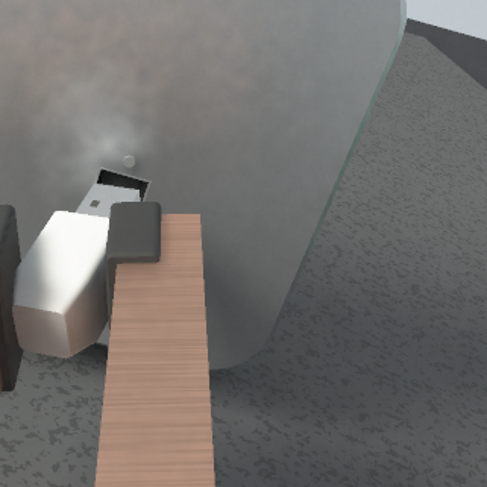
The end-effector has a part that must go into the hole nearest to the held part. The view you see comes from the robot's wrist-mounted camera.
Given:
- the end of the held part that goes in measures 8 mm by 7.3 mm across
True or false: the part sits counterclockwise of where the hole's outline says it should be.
True.
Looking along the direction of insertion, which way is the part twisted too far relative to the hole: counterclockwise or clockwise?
counterclockwise
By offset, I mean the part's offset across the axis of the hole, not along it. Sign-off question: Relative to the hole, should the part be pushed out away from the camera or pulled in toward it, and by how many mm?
Out away from the camera, 1.2 mm
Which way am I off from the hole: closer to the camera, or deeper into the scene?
Closer to the camera.
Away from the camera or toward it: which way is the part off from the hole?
toward
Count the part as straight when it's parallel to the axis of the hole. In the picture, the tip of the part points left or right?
right
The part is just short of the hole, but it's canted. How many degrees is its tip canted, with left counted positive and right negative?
-16°
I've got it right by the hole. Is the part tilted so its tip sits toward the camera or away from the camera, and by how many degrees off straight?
Tip toward the camera, 13°
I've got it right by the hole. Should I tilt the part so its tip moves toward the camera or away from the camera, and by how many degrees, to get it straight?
Tip away from the camera, 13°
